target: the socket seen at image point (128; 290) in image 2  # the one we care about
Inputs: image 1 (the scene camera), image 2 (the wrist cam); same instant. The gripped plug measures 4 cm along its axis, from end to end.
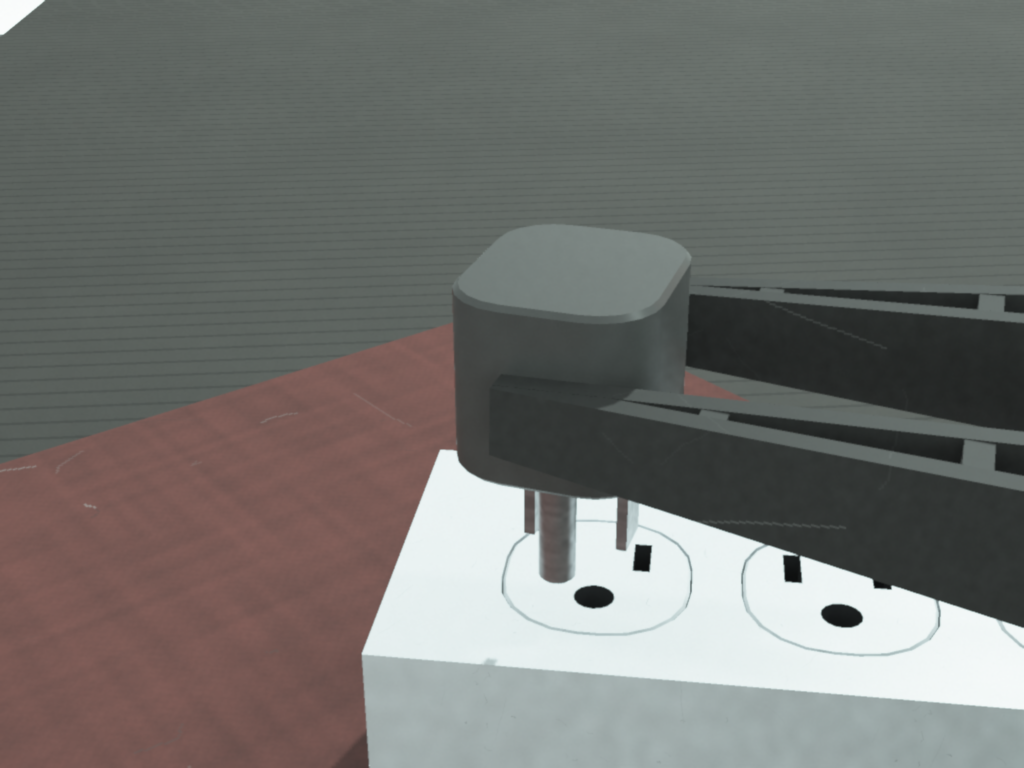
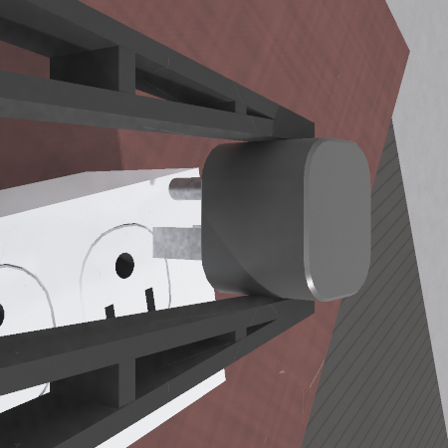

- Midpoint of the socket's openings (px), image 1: (597, 573)
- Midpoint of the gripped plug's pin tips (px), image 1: (570, 552)
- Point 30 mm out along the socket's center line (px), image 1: (602, 391)
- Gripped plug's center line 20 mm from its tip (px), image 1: (572, 417)
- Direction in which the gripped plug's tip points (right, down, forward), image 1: [0.01, 0.90, 0.44]
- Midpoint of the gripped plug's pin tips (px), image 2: (174, 216)
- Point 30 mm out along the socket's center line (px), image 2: (235, 300)
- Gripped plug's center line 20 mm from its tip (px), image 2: (250, 217)
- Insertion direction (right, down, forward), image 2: [-0.83, 0.00, 0.56]
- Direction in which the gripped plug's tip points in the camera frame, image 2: [-0.83, 0.00, 0.56]
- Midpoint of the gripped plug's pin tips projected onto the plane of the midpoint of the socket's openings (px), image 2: (125, 216)
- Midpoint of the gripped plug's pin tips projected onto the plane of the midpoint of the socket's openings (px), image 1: (568, 640)

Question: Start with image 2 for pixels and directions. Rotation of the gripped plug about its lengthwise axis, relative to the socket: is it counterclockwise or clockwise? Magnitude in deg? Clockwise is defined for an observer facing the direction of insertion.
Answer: 11.1° clockwise

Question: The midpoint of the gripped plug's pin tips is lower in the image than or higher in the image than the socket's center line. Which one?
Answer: Higher

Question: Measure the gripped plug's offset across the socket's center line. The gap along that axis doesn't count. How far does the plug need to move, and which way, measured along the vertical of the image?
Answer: 16.7 mm toward the bottom

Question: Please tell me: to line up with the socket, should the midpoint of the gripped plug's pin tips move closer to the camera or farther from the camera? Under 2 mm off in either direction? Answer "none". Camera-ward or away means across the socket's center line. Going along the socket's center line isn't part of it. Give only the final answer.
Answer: Farther

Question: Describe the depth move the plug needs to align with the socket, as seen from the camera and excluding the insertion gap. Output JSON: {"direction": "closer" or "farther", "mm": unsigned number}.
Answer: {"direction": "farther", "mm": 2.5}
